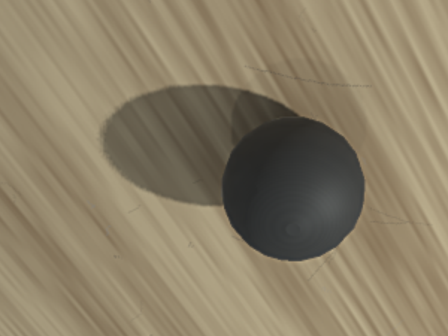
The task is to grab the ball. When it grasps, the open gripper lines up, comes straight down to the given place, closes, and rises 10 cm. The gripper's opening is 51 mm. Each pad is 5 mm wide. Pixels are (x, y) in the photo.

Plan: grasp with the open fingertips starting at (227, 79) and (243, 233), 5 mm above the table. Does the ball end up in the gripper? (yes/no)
no
